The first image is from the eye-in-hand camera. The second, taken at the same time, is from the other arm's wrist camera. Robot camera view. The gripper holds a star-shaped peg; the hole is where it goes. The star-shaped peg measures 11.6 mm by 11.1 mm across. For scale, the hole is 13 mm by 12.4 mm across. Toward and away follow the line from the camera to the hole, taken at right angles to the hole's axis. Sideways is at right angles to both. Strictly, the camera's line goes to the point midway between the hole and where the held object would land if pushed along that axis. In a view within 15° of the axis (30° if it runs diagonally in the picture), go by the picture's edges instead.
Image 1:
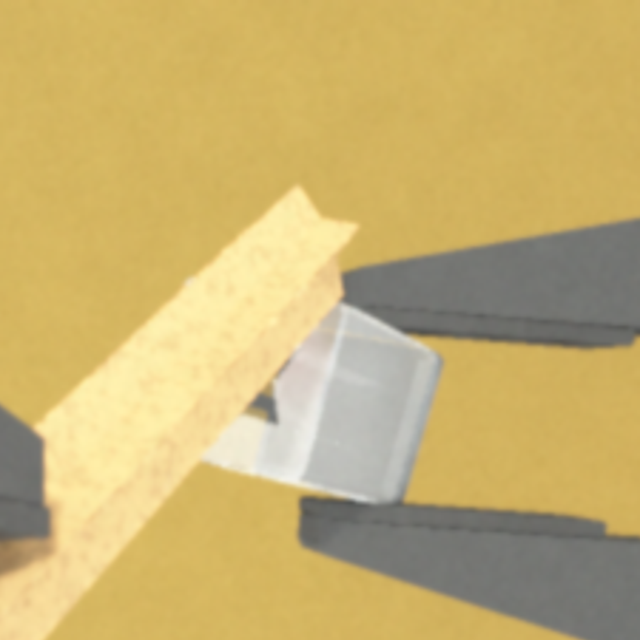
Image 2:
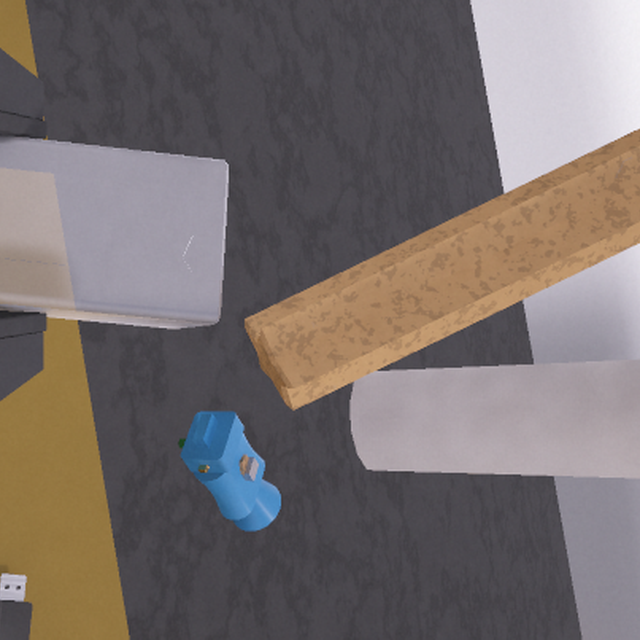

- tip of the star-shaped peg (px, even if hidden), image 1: (305, 245)
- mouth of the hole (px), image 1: (240, 377)
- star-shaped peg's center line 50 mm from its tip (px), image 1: (89, 466)
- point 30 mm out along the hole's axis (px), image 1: (98, 324)
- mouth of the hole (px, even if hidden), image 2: (200, 250)
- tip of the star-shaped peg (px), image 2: (267, 364)
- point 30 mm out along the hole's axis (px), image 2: (431, 274)
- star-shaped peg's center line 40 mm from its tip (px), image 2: (583, 211)
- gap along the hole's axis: 7 mm
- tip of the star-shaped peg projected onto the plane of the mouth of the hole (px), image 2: (210, 359)
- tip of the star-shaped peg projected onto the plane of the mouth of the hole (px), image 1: (330, 260)
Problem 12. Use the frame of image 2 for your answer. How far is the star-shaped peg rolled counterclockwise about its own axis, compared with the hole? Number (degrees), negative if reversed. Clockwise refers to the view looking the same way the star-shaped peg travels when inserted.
-8
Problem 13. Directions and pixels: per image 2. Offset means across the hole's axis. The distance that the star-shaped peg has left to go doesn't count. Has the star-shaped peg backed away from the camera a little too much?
No
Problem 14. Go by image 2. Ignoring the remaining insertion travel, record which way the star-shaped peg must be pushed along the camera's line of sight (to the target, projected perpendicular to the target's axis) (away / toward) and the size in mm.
Away, 8 mm
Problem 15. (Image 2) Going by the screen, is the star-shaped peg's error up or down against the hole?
The error is down on the screen.
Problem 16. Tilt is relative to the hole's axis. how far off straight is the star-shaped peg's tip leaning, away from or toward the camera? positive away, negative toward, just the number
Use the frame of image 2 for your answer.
+7°
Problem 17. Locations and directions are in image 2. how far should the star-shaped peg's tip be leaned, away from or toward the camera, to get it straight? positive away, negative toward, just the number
-7°
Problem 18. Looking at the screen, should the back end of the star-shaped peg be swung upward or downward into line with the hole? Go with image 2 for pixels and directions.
downward
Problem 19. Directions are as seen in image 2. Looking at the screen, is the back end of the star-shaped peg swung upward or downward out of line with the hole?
upward
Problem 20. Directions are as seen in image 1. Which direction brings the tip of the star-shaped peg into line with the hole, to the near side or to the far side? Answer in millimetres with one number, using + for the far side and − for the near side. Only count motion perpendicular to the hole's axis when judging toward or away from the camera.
3
